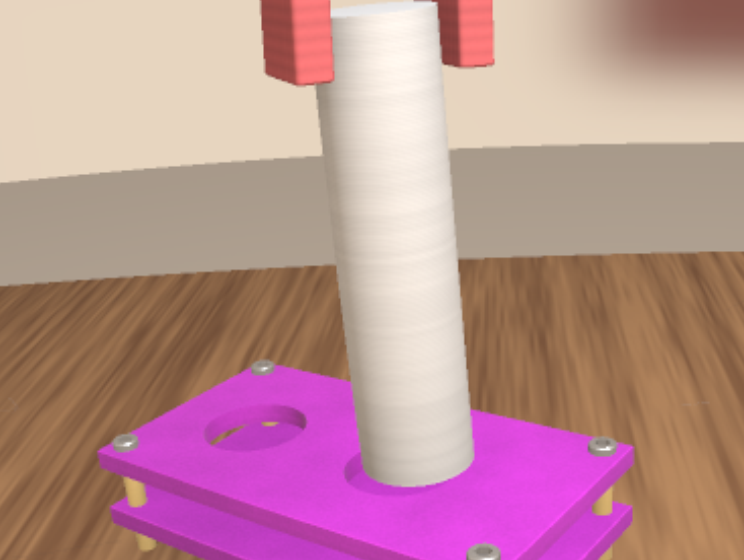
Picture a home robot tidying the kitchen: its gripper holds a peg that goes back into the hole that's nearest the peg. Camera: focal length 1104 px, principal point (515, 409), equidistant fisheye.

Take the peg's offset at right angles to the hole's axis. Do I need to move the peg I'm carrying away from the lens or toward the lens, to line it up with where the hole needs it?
I need to move it toward the lens.
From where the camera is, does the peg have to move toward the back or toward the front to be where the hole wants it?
front
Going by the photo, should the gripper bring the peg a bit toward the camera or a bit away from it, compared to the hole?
A bit toward the camera, 2.7 mm.
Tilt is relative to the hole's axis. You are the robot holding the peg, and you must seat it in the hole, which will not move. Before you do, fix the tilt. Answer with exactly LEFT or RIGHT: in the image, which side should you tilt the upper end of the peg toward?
RIGHT
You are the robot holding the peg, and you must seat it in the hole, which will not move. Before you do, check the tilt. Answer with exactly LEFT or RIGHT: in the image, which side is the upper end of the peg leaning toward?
LEFT
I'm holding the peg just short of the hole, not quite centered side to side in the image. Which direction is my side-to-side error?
Rightward.
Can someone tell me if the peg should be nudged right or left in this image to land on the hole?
It should be nudged left.
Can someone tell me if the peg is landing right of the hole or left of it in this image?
It's landing right of it.
